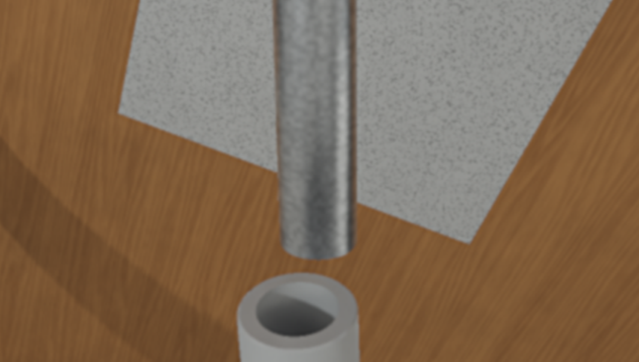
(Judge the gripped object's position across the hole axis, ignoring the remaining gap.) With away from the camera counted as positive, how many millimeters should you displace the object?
-5.1 mm
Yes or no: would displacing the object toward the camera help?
Yes
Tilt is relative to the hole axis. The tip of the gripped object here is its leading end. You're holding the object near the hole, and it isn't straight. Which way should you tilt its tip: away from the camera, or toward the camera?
away
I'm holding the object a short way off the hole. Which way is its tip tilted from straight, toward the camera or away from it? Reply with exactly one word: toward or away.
toward
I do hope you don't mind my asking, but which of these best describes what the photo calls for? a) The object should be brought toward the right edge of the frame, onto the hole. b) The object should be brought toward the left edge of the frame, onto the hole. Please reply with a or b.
b
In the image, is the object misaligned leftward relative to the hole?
No
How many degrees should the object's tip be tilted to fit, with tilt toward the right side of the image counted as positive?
2°
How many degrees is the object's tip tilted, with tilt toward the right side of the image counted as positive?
-2°
